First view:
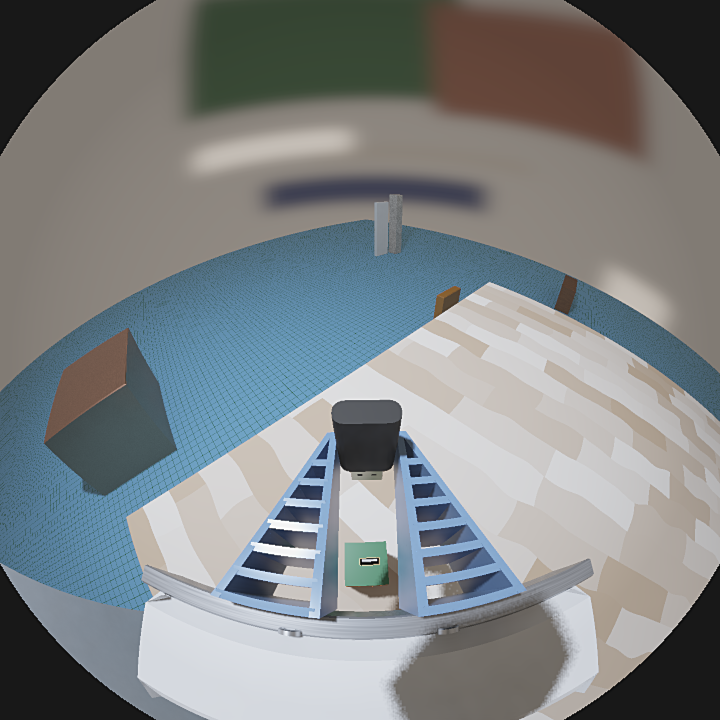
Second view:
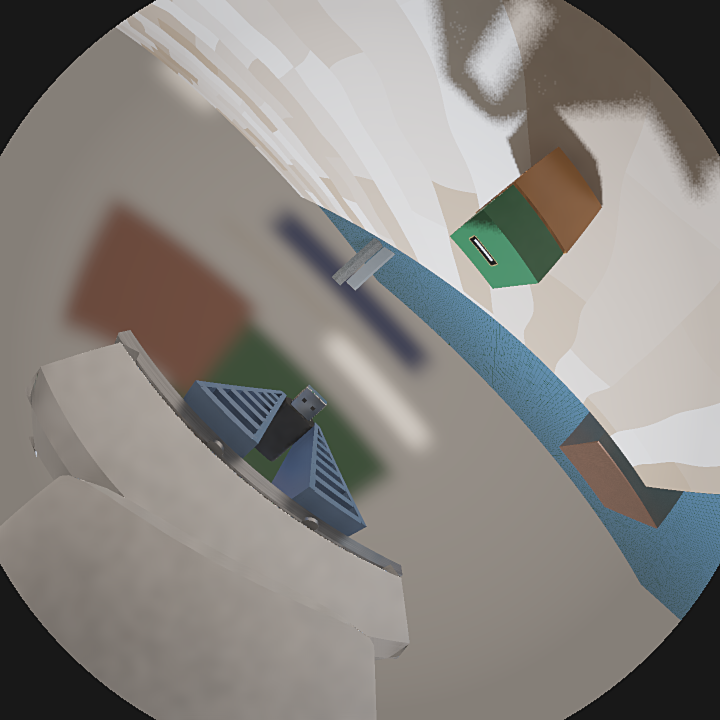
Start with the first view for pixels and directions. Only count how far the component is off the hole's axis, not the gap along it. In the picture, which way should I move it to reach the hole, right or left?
right

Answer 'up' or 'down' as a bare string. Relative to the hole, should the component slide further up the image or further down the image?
down

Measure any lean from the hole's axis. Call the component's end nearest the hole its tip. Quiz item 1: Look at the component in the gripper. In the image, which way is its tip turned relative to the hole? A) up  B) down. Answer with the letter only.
A

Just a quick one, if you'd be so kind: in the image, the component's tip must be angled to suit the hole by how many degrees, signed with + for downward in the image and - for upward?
+2°

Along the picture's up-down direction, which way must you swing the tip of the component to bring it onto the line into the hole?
Downward
